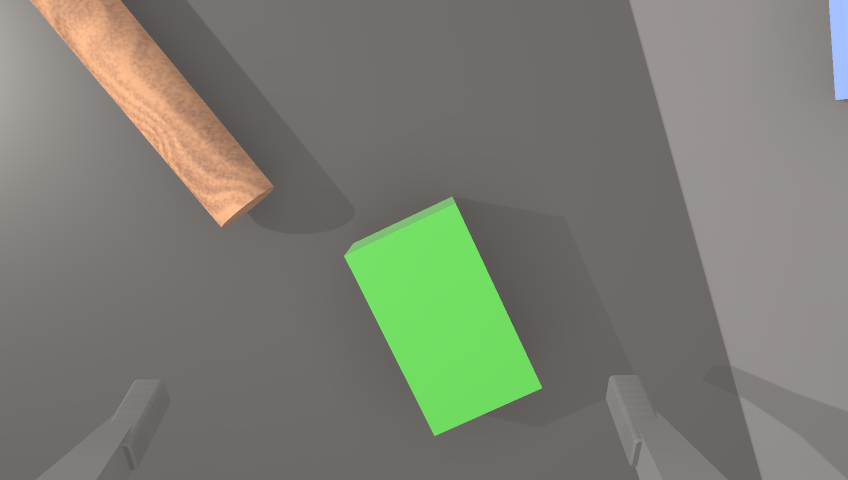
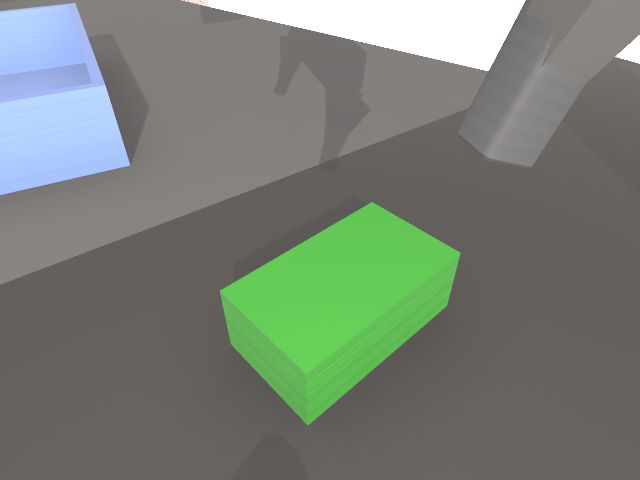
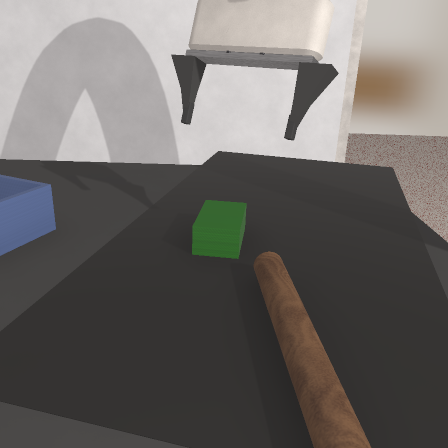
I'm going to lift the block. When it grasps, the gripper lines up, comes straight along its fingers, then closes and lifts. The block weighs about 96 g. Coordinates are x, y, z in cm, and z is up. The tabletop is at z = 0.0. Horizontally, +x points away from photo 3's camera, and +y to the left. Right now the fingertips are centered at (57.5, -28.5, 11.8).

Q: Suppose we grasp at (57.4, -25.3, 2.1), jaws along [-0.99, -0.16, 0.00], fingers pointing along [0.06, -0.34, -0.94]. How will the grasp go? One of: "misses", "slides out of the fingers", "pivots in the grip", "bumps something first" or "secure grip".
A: slides out of the fingers
